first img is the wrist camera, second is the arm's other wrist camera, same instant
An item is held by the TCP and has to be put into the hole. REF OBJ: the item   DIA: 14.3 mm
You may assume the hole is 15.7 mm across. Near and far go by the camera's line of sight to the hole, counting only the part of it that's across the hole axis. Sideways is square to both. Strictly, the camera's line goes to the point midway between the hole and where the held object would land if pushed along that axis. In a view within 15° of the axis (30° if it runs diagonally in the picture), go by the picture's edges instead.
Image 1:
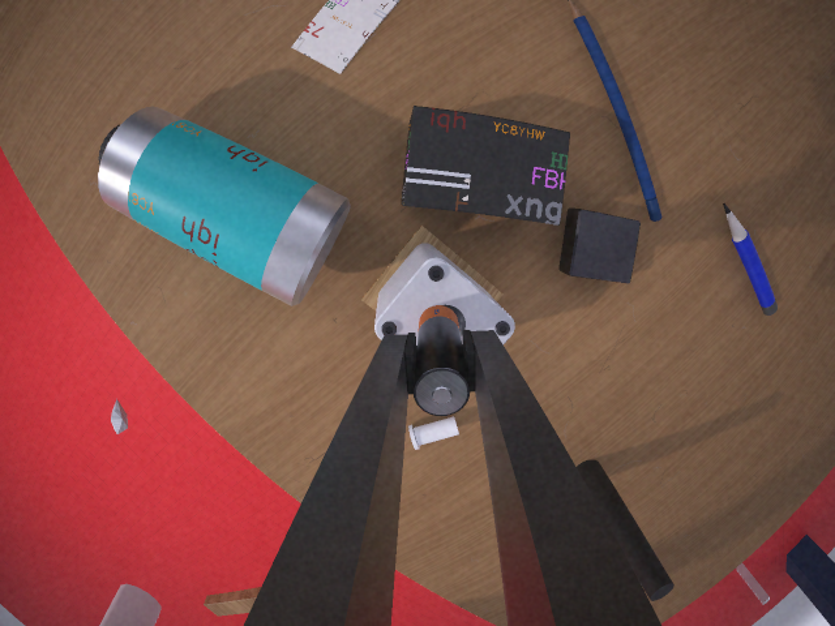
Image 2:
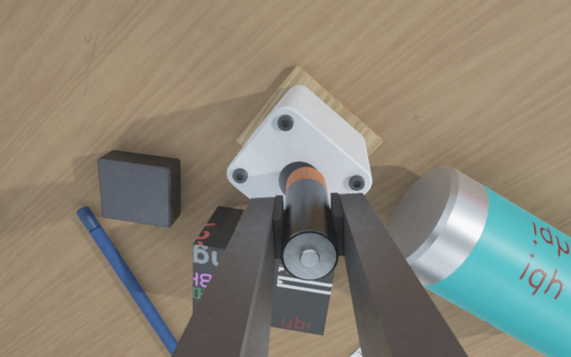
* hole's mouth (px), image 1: (444, 325)
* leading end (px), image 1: (438, 323)
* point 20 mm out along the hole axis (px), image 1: (452, 344)
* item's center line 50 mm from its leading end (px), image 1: (441, 393)
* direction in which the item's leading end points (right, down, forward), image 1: [0.03, -0.33, 0.94]
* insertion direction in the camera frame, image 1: [-0.07, -0.29, 0.95]
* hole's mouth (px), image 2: (299, 181)
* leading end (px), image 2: (306, 185)
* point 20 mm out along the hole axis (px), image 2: (293, 205)
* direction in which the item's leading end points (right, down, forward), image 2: [0.03, -0.33, 0.94]
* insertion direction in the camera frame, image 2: [0.13, -0.37, 0.92]
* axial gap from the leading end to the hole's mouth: 0.8 mm
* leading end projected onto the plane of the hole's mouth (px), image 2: (306, 184)
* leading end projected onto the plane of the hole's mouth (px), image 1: (438, 322)
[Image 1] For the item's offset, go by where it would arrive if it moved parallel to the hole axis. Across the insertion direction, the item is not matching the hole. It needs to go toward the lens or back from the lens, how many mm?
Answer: Back from the lens, 1.8 mm.
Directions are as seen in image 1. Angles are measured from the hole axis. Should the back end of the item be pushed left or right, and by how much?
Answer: Right, 6°
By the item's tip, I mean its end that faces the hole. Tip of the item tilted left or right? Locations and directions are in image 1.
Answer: Right
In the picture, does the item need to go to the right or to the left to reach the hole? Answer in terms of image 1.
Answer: It needs to go to the right.
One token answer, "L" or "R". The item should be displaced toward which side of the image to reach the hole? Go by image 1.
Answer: R
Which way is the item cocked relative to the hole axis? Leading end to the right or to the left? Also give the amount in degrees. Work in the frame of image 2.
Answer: left, 5°
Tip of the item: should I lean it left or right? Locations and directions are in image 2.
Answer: Right.
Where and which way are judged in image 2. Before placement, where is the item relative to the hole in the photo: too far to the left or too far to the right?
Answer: It's too far to the right.
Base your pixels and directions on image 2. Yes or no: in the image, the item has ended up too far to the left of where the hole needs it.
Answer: No
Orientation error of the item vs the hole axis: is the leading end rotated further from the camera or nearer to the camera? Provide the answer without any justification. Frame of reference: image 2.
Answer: further
